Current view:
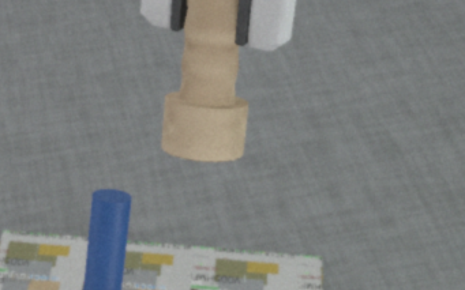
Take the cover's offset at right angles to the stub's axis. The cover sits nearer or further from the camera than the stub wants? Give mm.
Further, 28.4 mm.
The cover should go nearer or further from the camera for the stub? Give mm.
Nearer, 28.4 mm.
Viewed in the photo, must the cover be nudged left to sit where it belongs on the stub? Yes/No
Yes
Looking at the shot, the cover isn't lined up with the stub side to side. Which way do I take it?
Left
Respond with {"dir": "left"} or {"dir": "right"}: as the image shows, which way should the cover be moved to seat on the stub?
{"dir": "left"}
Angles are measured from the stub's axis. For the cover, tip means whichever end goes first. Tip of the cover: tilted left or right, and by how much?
Right by 2°
